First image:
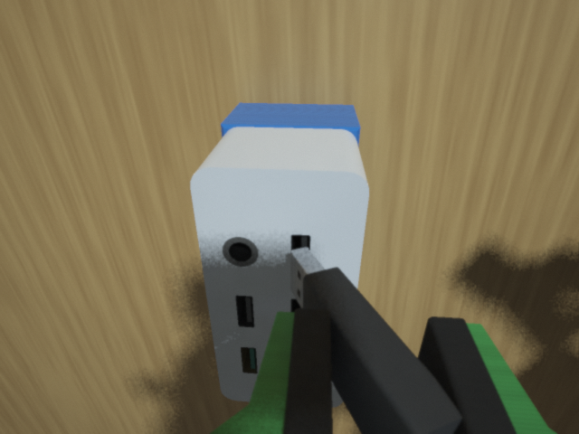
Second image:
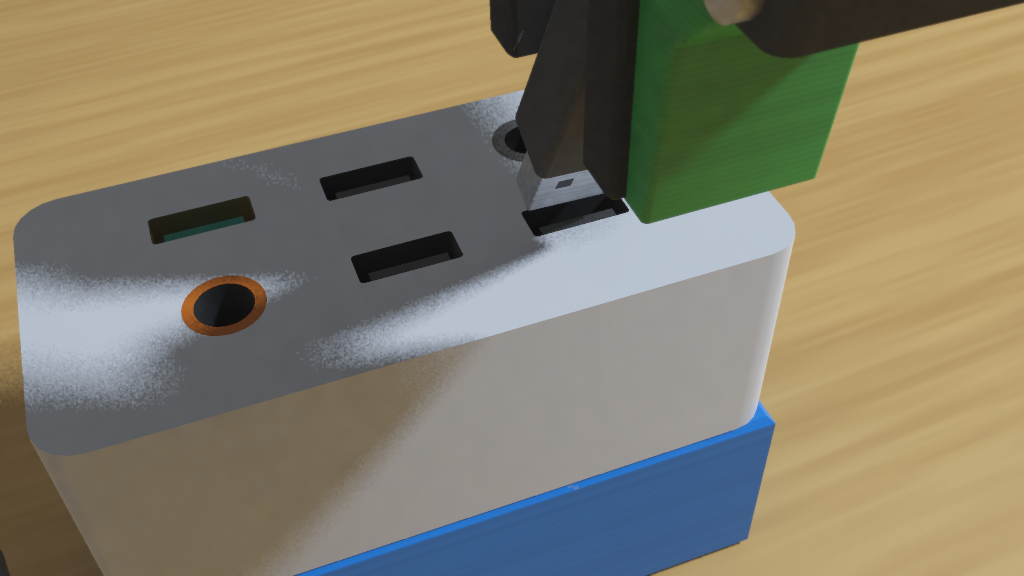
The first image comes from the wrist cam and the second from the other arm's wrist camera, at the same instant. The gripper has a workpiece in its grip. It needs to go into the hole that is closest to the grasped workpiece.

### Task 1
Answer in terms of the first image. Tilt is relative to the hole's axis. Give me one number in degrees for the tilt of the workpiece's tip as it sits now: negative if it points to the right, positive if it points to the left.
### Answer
+25.6°

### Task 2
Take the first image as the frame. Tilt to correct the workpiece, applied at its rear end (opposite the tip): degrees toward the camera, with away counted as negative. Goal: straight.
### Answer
-4.5°

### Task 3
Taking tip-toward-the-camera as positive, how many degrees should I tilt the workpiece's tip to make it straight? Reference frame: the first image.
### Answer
4.5 degrees

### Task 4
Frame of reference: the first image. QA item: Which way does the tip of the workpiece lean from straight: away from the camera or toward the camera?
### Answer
The tip leans 4.5° away from the camera.

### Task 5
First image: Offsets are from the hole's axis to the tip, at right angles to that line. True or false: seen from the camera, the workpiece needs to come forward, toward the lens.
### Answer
True
